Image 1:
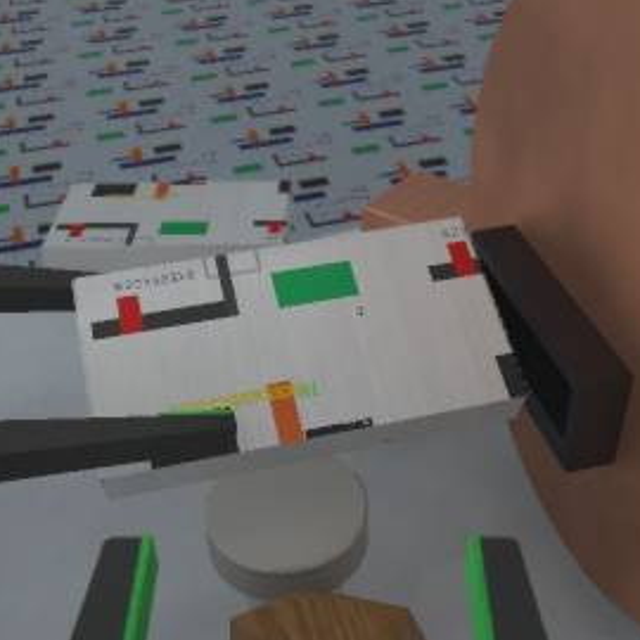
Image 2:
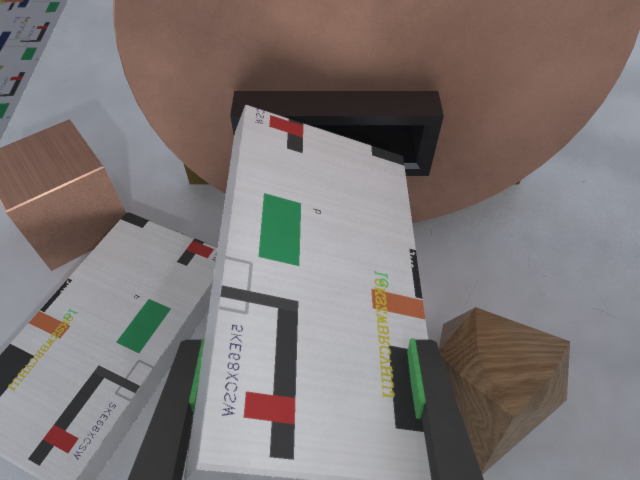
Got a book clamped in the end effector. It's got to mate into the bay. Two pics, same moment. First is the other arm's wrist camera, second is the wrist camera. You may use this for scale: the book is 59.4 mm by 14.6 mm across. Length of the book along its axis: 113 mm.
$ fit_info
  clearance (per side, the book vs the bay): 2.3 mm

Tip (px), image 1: (490, 314)
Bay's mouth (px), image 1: (515, 343)
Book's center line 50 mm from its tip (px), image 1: (319, 345)
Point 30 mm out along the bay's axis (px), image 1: (415, 362)
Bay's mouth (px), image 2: (335, 147)
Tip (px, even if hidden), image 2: (320, 144)
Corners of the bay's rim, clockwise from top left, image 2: (248, 128), (424, 128), (416, 166), (253, 166)
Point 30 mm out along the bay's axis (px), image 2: (337, 209)
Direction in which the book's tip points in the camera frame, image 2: [0.00, -0.80, 0.59]
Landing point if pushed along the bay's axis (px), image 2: (320, 132)
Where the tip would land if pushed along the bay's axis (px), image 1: (509, 310)
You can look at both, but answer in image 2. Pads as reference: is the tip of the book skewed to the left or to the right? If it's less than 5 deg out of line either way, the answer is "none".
none
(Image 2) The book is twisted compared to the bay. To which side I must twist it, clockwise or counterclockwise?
Counterclockwise
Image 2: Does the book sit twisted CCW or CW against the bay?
It sits twisted 23° CW.
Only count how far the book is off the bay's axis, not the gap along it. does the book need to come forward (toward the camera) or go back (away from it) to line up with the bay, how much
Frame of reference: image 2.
back, 8 mm
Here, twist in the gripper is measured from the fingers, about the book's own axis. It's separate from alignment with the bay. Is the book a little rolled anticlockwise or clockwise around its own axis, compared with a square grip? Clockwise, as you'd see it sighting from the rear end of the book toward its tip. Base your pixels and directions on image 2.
Clockwise
